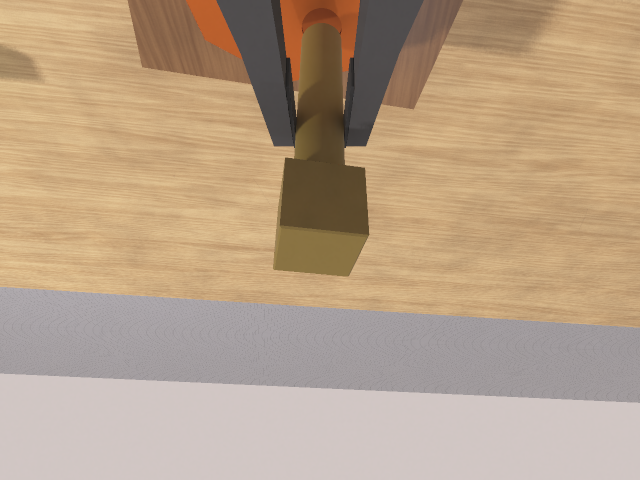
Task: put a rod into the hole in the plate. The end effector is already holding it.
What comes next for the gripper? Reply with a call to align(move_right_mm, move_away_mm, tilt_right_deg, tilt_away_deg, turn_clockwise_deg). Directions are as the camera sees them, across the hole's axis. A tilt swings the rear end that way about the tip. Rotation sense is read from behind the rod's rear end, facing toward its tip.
align(-0.1, 0.0, 0, 0, 0)
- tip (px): (321, 42)
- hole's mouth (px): (321, 28)
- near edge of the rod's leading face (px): (322, 22)
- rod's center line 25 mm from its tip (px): (320, 82)
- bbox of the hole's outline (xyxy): [301, 8, 341, 46]
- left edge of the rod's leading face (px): (301, 41)
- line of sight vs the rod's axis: 32 degrees
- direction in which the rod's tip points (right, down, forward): [0.01, -0.84, 0.54]

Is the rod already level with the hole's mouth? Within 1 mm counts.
no
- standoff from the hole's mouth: 10.0 mm
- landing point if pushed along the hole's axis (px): (321, 28)
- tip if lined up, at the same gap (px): (321, 42)
